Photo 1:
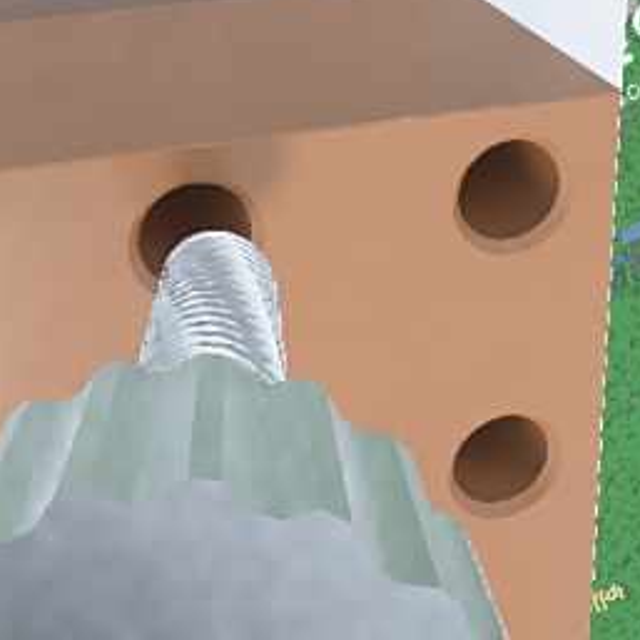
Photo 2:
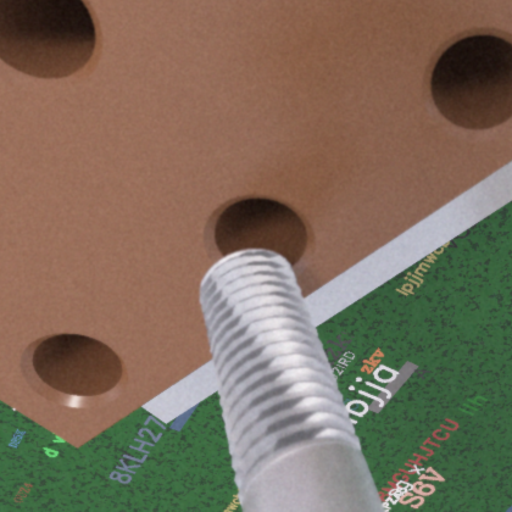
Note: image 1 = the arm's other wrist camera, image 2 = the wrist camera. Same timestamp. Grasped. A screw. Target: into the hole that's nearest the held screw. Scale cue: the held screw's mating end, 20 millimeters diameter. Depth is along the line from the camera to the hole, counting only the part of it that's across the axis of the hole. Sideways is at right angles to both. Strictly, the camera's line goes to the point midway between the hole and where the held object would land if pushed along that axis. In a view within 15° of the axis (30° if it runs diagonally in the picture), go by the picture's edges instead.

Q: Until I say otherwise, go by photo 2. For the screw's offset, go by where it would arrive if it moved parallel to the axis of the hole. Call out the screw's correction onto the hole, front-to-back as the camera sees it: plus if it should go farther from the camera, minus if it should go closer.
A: -0.9 mm

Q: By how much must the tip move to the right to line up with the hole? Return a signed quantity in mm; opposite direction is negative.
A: 0.2
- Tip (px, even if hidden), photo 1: (217, 288)
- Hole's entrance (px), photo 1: (197, 241)
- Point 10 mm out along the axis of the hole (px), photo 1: (207, 274)
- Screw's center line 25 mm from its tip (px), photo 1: (213, 352)
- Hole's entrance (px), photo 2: (260, 242)
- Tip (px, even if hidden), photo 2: (247, 283)
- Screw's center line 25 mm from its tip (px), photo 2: (272, 370)
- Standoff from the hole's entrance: 14.6 mm
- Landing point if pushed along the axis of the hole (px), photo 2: (258, 245)
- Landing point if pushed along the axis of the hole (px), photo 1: (201, 239)
